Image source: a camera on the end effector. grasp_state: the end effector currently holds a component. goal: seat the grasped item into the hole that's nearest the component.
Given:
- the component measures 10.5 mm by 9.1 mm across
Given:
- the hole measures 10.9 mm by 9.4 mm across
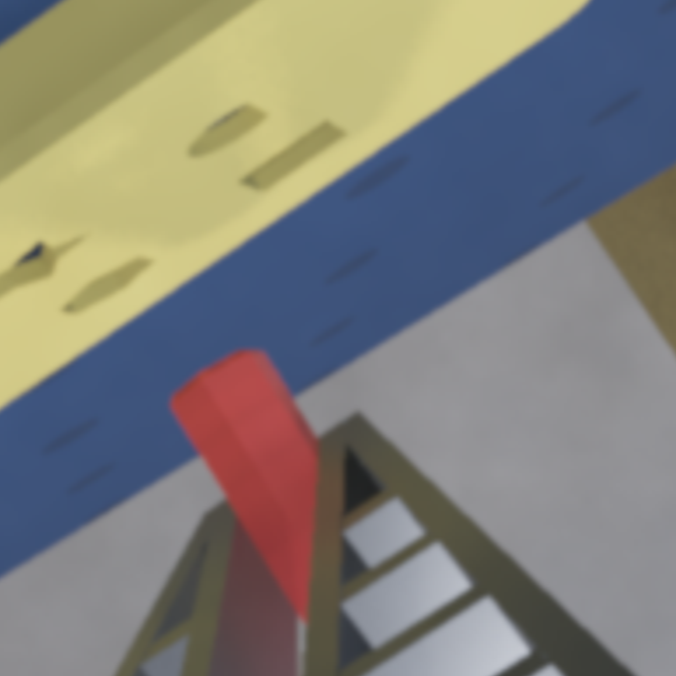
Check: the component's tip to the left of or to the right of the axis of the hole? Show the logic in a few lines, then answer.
Leading end at [213, 372], hole at [107, 285]
Gap along the axis ≈ 12.7 mm
Pushed straight in, it lands at [143, 260]
Its miss has a component of 44.2 px right
Scale that way ≈ 10.57 px/mm
Offset = 44.2 / 10.57 = 4.2 mm
Answer: right
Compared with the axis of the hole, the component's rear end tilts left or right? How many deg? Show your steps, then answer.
Leading end at [213, 372]
10 mm back along its center line: [269, 462]
If it were straight, that would be at [269, 462]
The difference has a component of 0.0 px left
At about 10.8 px/mm, that's 0.0 / 10.8 = 0.0 mm
Its rear end leans asin(0.0 / 10) = 0° that way
Answer: 0 degrees
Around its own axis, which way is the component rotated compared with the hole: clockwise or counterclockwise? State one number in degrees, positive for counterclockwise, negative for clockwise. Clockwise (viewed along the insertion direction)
1
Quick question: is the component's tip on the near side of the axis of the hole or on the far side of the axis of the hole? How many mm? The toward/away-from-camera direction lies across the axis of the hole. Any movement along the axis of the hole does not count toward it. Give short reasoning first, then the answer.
Leading end at [213, 372], hole at [107, 285]
Gap along the axis ≈ 12.7 mm
Pushed straight in, it lands at [143, 260]
Its miss has a component of 2.4 px to the near side
Scale that way ≈ 2.29 px/mm
Offset = 2.4 / 2.29 = 1.0 mm
Answer: near side, 1.0 mm
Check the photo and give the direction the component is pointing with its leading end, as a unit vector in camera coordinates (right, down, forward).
[-0.53, -0.83, 0.18]
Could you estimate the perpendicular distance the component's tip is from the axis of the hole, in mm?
4.3 mm
